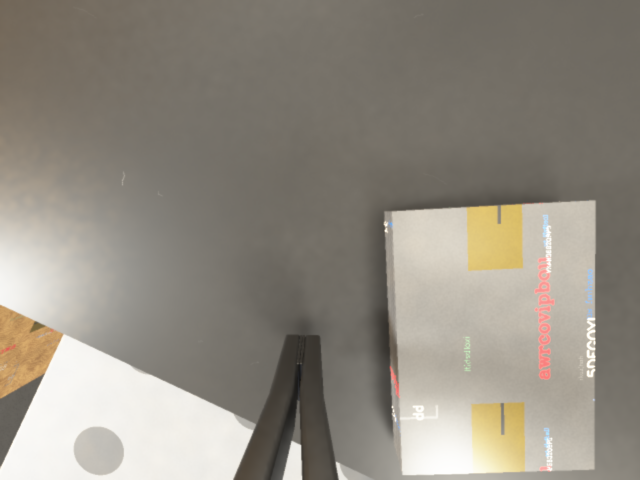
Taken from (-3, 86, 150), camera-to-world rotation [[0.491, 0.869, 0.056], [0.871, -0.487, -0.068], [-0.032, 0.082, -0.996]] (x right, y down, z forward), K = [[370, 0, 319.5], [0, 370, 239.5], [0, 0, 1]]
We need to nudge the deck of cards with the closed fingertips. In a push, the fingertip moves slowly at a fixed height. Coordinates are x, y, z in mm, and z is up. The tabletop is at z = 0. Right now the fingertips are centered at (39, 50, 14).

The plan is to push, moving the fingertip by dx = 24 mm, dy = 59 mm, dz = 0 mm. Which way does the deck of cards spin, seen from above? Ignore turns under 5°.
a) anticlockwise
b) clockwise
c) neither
c

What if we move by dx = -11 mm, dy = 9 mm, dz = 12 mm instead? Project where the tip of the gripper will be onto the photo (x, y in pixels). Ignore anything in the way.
(308, 328)

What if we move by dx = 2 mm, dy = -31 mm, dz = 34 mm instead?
(205, 452)

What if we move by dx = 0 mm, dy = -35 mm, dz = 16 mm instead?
(212, 418)

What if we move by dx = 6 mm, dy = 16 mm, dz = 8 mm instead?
(349, 356)
